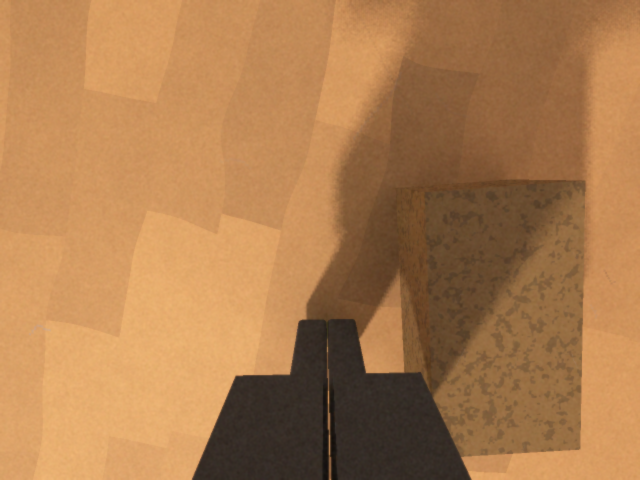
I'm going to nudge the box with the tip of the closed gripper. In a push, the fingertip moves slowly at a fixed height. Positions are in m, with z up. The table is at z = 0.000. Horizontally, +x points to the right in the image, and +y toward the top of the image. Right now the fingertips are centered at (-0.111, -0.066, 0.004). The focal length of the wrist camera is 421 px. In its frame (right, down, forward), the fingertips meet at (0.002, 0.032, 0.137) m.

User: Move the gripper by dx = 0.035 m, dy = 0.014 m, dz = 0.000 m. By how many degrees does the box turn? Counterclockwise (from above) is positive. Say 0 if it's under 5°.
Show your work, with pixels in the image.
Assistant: The push goes from (327, 336) to (435, 295).
In the image, it goes mostly right.
The center of mass is at (476, 302). Projected to the push's height, it's at (459, 288).
The push's line passes through the center of mass.
Pushing right, through the center of mass, slides it with almost no turn.
Answer: 0

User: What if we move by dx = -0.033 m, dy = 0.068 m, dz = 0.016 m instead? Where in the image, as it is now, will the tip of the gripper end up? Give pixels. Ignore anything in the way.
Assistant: (205, 115)

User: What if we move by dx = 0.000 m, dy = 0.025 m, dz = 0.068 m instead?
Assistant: (331, 344)

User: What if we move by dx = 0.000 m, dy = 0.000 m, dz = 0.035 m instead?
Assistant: (328, 390)

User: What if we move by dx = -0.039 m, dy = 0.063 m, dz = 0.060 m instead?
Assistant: (93, 109)
